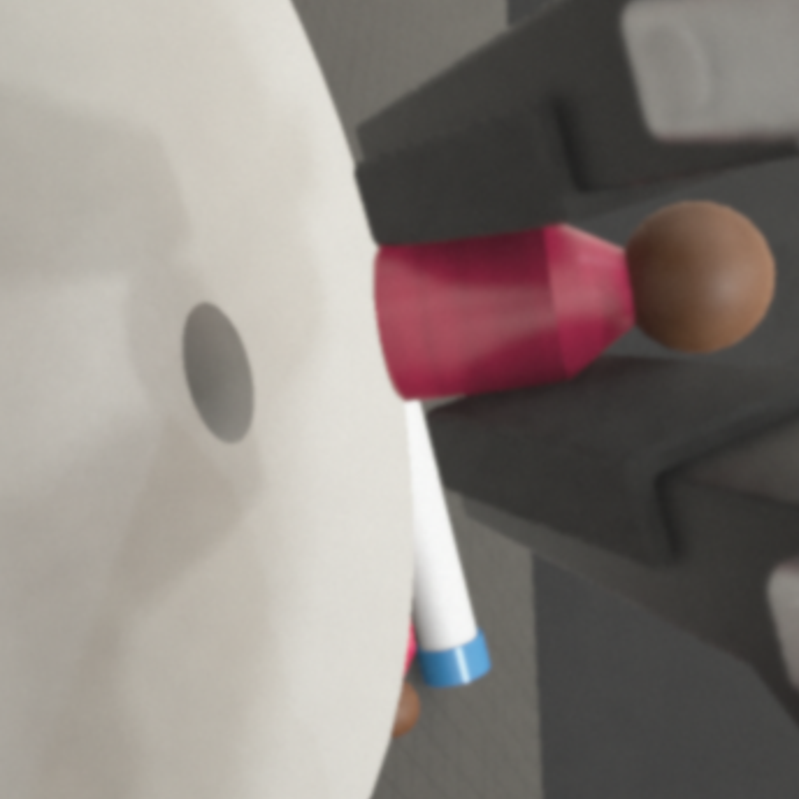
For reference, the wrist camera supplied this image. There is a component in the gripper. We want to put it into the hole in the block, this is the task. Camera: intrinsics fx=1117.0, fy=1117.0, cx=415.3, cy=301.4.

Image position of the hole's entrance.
(220, 372)
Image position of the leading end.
(390, 323)
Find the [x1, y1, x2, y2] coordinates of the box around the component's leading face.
[372, 248, 406, 397]
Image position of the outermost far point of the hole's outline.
(250, 365)
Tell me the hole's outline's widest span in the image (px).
144
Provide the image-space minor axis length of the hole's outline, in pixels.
65
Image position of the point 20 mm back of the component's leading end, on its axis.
(623, 288)
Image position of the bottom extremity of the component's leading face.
(401, 397)
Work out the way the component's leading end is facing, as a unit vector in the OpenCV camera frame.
[-0.98, 0.15, 0.15]
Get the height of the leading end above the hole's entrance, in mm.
22
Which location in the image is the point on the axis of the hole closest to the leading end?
(425, 322)
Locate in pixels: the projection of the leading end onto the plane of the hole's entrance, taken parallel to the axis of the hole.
(165, 378)
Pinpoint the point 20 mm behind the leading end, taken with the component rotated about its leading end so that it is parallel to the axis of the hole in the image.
(618, 266)
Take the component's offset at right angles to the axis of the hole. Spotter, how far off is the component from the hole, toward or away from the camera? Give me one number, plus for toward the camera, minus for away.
+11 mm
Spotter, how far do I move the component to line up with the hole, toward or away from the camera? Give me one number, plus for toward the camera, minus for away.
-11 mm
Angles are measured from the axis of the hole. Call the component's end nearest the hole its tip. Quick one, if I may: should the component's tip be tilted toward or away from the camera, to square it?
Away
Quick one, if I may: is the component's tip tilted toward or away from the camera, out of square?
Toward
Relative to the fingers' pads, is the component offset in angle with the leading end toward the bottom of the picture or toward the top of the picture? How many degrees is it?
6° up
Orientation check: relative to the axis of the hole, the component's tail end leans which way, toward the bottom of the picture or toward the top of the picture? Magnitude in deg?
5° down
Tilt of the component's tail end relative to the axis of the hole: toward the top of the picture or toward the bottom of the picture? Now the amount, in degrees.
5° down
